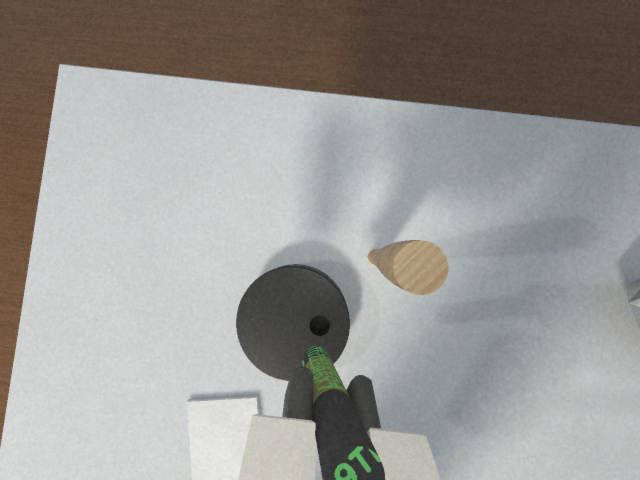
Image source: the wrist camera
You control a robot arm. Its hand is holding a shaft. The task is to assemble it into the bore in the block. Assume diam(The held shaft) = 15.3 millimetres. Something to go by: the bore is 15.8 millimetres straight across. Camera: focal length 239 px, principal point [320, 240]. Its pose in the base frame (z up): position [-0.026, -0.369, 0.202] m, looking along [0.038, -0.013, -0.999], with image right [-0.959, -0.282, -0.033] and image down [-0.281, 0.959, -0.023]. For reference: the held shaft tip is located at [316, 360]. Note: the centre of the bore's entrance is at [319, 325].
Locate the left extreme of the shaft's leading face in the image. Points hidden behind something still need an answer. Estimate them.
[302, 359]
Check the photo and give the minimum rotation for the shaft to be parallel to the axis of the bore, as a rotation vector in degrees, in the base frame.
[-8, 8, 0]
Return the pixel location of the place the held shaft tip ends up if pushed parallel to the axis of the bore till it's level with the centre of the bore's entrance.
[319, 330]
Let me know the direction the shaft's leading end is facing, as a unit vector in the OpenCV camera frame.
[-0.14, 0.12, 0.98]
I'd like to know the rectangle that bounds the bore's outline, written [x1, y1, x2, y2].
[309, 315, 330, 336]
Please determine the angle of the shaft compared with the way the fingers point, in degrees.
36°
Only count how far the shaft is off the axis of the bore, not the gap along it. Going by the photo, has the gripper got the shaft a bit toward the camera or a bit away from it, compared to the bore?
A bit away from the camera, 3.8 mm.
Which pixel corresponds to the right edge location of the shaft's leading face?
[329, 360]
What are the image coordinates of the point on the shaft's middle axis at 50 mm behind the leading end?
[332, 411]
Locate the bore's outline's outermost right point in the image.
[329, 326]
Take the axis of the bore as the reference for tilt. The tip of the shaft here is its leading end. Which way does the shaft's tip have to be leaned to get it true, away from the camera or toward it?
Toward
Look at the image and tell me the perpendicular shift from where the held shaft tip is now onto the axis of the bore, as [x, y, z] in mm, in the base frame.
[0.7, -3.7, 0.0]
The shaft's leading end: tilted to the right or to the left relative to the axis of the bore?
Left
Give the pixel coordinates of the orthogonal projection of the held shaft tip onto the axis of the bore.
[316, 353]
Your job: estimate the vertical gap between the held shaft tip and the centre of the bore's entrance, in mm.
46.8 mm
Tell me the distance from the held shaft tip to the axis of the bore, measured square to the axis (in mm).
3.8 mm
